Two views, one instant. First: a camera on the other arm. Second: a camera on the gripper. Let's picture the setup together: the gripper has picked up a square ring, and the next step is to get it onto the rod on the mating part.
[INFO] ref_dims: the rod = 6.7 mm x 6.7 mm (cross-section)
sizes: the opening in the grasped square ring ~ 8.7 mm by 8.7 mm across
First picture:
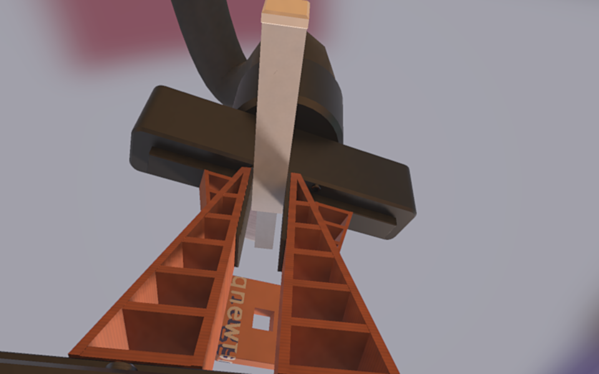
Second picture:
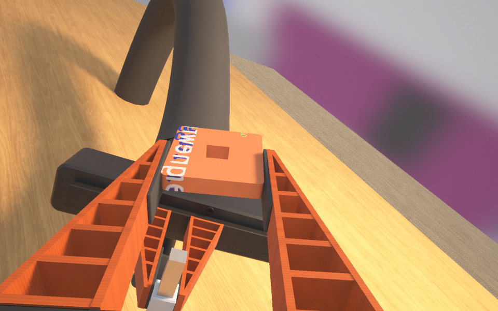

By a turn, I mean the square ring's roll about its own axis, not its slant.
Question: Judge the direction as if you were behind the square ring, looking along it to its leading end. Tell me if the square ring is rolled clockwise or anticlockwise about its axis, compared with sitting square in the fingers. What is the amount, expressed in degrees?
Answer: 1 degree clockwise
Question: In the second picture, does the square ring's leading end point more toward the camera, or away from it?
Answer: away
